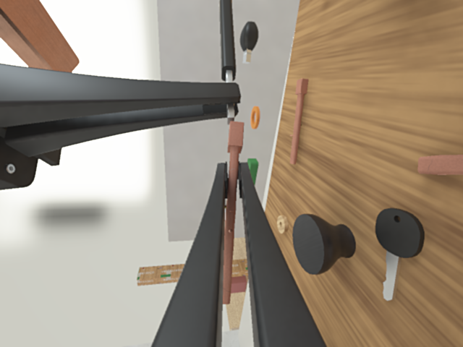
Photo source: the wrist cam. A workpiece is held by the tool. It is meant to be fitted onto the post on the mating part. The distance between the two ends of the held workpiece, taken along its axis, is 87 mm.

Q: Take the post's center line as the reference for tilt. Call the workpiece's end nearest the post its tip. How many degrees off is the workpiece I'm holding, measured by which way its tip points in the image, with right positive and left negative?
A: 6°

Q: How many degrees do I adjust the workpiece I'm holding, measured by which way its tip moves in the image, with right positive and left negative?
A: -6°

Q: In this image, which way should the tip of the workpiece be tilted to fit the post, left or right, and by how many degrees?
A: Left, 6 degrees

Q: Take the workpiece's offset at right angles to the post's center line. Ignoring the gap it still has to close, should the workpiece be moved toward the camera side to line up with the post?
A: Yes

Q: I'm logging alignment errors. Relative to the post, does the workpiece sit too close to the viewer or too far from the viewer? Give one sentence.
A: It sits too far from the viewer.

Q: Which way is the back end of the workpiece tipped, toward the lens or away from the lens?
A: Away from the lens

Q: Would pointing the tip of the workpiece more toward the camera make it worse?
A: Yes

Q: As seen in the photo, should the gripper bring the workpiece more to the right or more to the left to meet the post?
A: It should bring it more to the left.

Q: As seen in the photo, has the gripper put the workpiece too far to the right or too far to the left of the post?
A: It has put it too far to the right.
